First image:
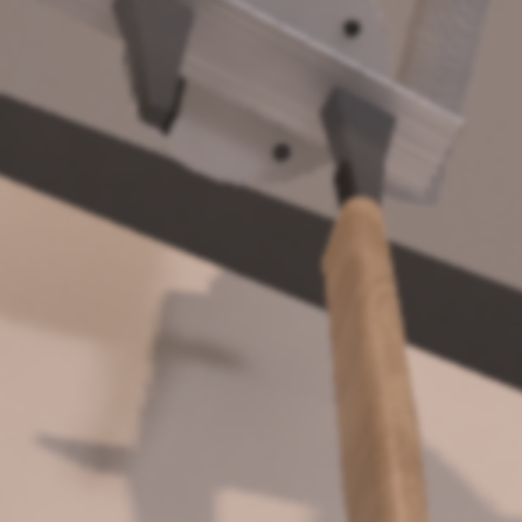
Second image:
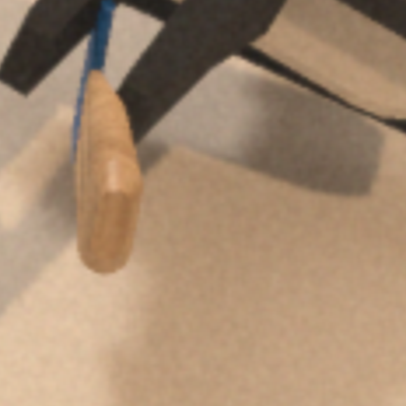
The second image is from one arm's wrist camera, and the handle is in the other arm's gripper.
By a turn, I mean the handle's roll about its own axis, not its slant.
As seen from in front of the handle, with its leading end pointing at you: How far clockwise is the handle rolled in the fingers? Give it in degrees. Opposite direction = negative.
-20
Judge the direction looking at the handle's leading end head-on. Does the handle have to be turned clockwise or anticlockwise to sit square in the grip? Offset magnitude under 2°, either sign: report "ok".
Clockwise
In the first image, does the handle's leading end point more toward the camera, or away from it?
Away
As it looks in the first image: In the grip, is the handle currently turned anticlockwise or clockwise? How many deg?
20° clockwise
